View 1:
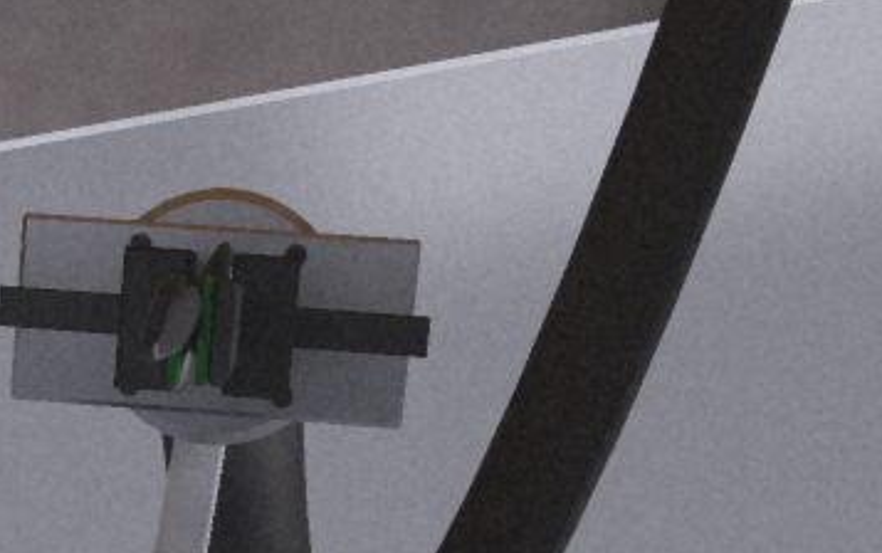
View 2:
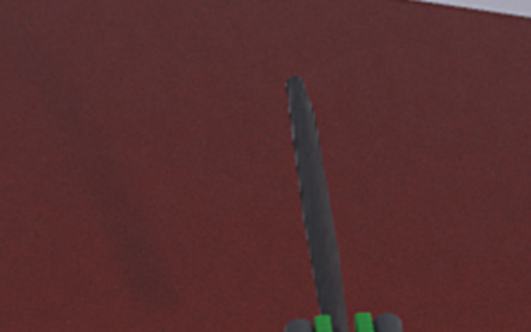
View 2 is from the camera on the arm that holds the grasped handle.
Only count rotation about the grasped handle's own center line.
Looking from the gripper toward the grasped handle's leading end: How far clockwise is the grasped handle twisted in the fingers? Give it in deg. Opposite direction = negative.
-15

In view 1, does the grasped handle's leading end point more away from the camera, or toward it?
toward

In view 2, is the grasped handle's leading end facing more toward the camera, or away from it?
away

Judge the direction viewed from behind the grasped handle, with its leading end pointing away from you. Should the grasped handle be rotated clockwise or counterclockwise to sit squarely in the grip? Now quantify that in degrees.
15° clockwise
